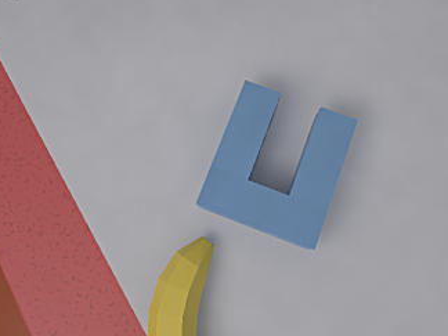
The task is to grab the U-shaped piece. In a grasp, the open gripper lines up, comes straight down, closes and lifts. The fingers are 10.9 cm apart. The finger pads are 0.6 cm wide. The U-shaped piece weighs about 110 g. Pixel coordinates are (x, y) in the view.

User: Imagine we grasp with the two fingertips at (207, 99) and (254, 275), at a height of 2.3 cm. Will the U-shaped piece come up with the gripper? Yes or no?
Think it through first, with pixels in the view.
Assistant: Way in: clear.
The fingers overlap it by 0.5 cm from their tips.
They meet a corner or a slope.
That's too steep for friction to hold.
Answer: No
